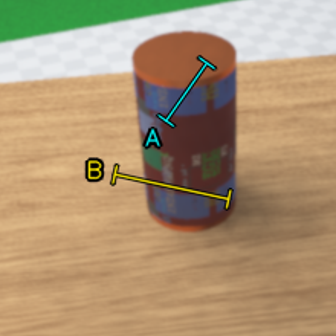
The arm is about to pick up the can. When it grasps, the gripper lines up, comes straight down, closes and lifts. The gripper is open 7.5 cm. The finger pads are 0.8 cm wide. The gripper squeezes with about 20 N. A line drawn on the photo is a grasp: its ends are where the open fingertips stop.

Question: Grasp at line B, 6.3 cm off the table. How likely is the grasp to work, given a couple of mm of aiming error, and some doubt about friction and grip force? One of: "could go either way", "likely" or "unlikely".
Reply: unlikely
